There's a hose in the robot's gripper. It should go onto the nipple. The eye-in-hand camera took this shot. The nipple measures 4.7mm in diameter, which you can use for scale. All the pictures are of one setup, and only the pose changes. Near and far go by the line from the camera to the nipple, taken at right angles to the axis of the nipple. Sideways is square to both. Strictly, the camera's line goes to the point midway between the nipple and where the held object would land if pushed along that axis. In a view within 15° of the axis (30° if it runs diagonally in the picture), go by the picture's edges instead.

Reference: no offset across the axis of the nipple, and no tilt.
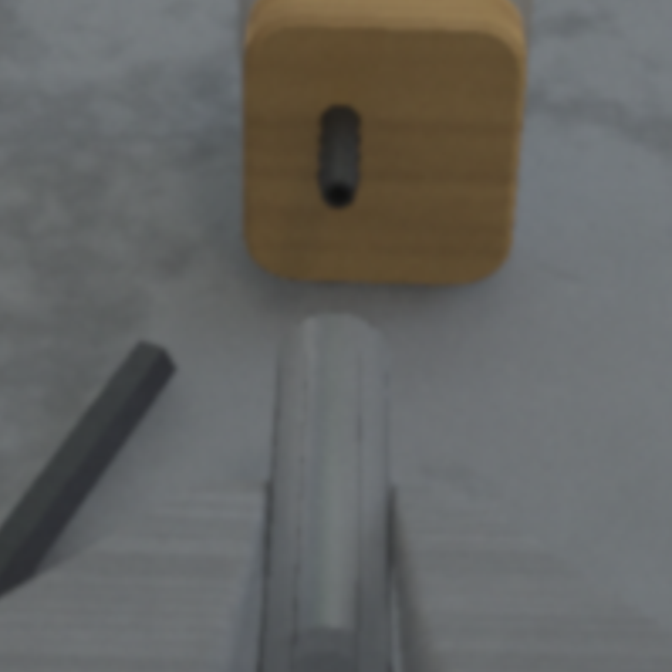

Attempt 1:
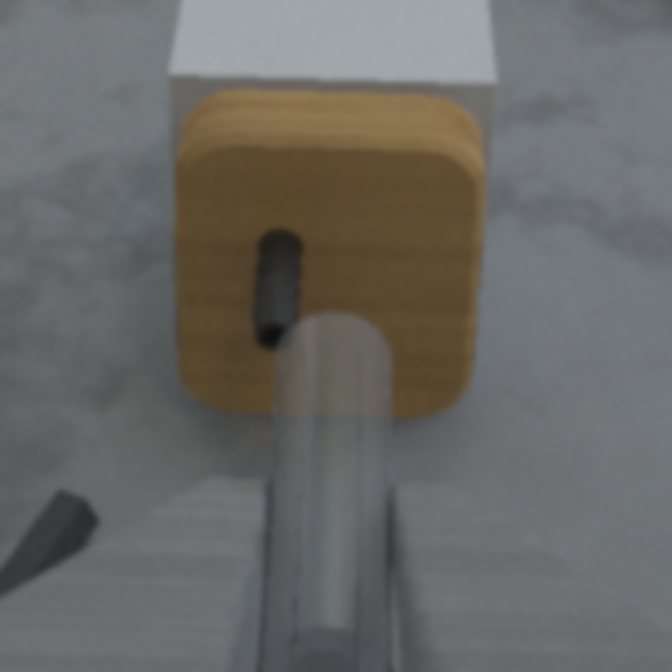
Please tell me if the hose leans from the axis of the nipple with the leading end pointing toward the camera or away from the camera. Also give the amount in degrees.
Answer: 0°

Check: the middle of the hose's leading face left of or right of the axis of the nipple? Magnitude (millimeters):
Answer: right, 5.6 mm
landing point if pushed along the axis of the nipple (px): [334, 334]
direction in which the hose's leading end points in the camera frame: [0.02, -0.50, 0.87]

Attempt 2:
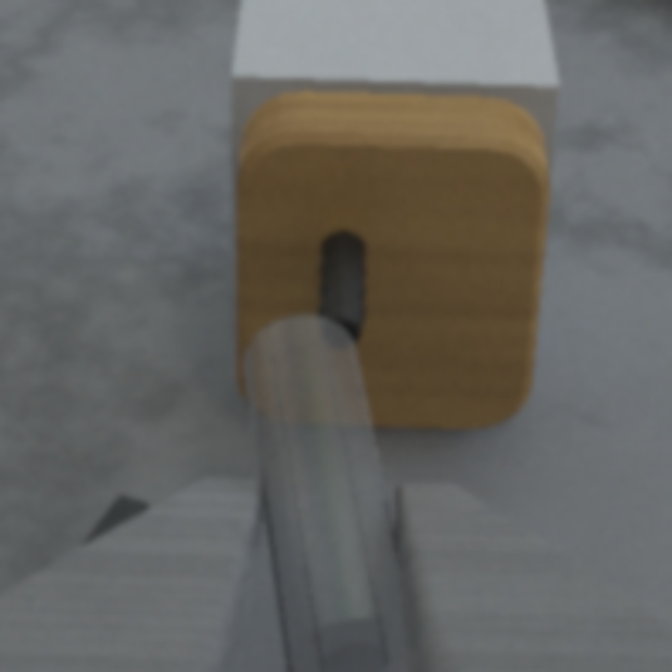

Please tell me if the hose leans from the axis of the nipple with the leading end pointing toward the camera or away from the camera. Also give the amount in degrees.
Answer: toward, 1°

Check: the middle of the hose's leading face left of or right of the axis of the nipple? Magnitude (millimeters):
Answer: left, 3.8 mm
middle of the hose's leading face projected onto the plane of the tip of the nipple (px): [300, 343]
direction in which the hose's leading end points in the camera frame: [-0.13, -0.47, 0.87]

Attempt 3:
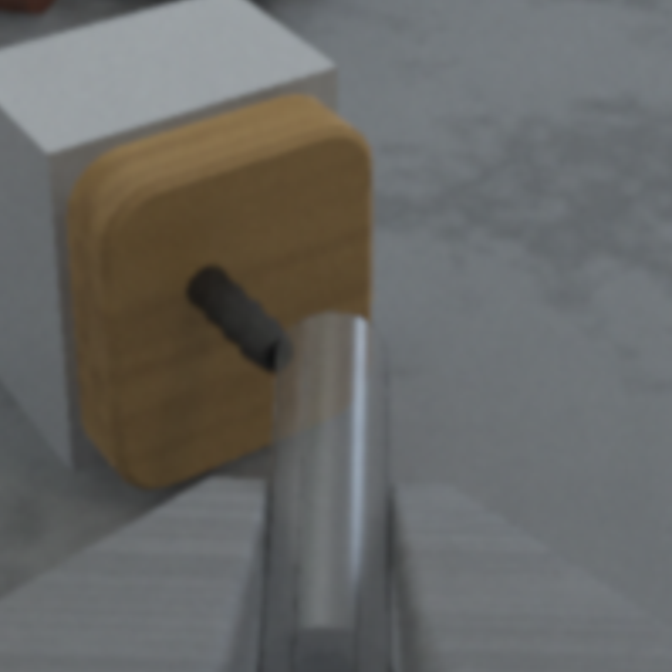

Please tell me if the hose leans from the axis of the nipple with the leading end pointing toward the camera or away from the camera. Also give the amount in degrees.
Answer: away, 17°

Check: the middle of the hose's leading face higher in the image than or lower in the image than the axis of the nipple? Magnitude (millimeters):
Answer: higher, 3.7 mm
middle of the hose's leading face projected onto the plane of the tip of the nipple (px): [317, 338]
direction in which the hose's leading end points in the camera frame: [0.02, -0.50, 0.87]

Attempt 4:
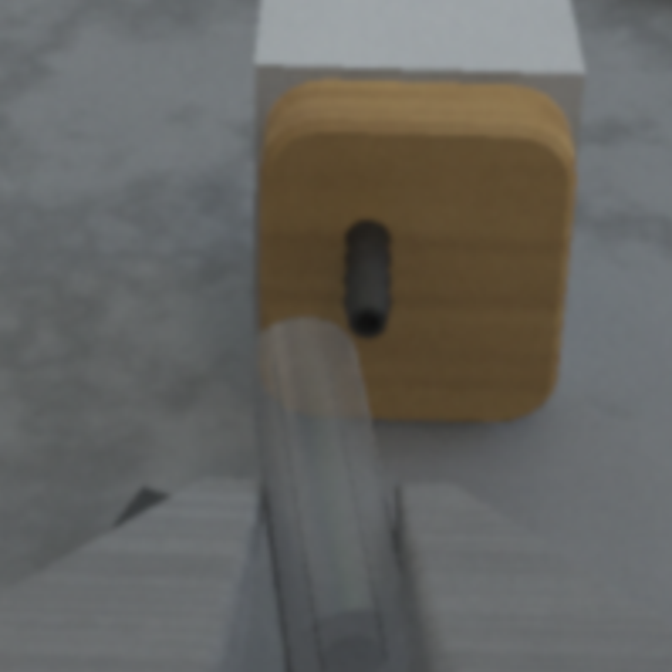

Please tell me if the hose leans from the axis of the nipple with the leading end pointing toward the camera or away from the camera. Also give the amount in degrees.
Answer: 0°

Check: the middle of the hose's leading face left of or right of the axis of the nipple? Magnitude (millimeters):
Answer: left, 6.2 mm
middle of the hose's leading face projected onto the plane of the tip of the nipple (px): [300, 355]
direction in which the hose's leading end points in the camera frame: [-0.13, -0.45, 0.89]

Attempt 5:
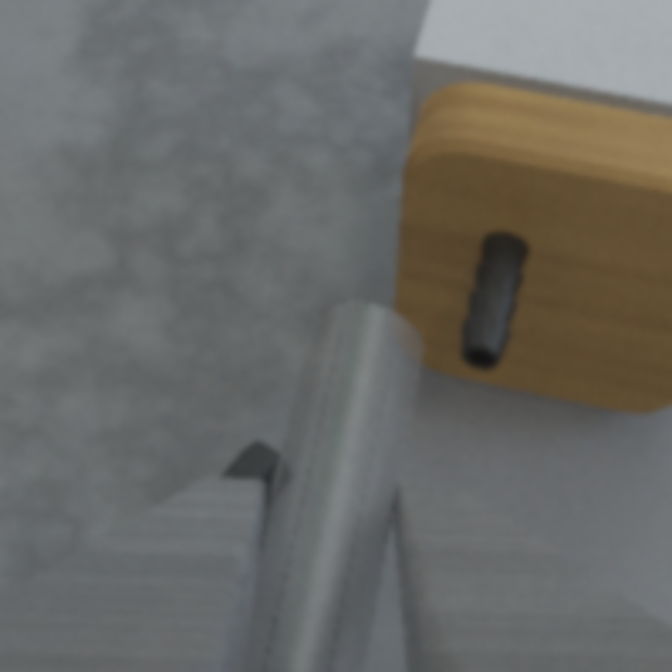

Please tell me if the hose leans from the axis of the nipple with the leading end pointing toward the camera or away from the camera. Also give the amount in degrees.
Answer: away, 1°

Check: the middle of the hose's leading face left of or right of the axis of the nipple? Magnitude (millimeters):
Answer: left, 10.5 mm
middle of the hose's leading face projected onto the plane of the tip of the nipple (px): [371, 321]
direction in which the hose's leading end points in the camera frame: [0.18, -0.65, 0.74]

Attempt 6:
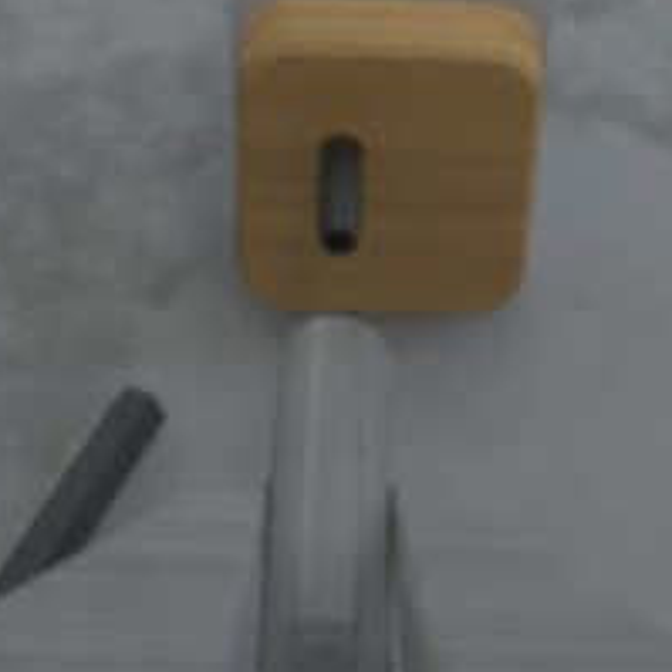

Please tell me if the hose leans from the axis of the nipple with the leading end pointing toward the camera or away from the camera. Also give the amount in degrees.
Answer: away, 6°

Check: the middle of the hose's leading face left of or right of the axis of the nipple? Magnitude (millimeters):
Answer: left, 0.2 mm
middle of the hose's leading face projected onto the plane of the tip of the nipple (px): [336, 277]
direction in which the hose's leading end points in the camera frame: [0.02, -0.47, 0.88]

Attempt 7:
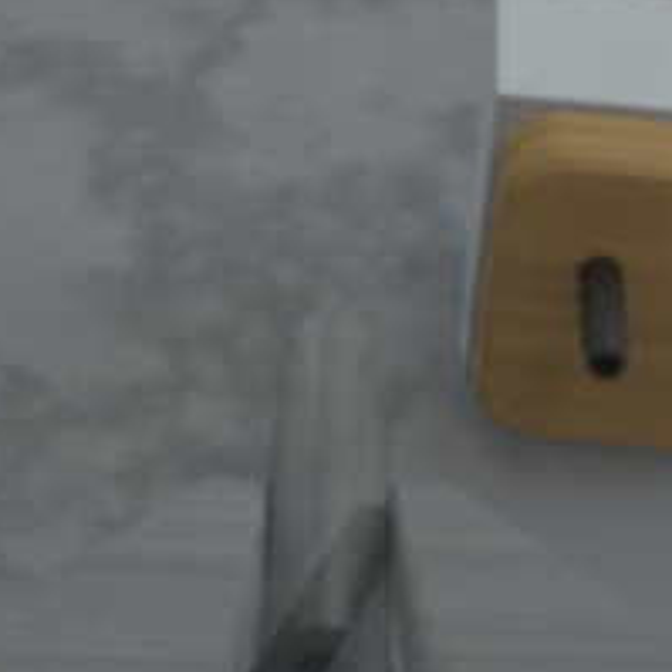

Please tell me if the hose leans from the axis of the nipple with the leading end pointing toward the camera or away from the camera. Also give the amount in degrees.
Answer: 0°

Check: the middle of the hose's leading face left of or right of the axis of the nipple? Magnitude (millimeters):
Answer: left, 25.4 mm
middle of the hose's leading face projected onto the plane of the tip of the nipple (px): [336, 332]
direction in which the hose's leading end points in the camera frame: [0.02, -0.50, 0.87]
